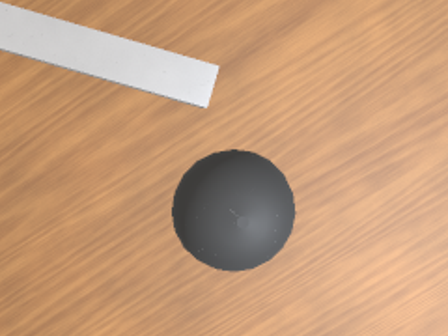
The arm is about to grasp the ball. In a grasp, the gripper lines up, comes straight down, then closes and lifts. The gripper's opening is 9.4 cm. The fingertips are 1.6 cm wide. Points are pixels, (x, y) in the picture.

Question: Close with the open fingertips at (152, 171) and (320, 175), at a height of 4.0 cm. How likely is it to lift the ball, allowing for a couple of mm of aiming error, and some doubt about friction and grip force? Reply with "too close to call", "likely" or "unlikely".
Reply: too close to call
